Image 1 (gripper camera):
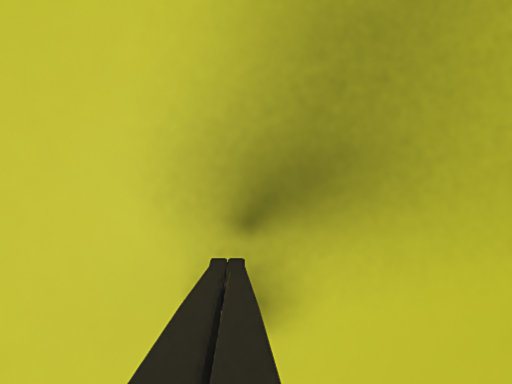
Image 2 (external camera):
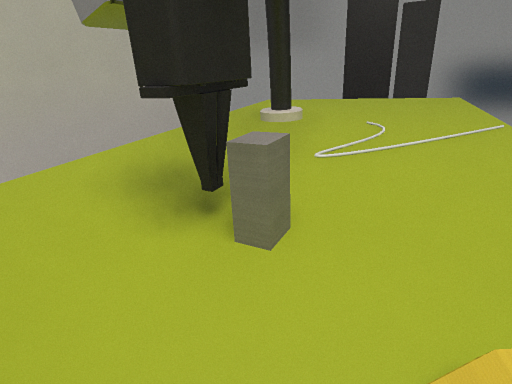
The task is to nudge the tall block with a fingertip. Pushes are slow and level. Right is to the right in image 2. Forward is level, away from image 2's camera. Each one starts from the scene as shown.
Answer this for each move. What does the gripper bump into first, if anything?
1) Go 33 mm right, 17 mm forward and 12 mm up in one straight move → Nothing
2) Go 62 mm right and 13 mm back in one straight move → The tall block
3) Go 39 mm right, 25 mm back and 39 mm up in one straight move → The tall block
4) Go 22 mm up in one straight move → Nothing
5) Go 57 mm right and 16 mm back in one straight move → The tall block
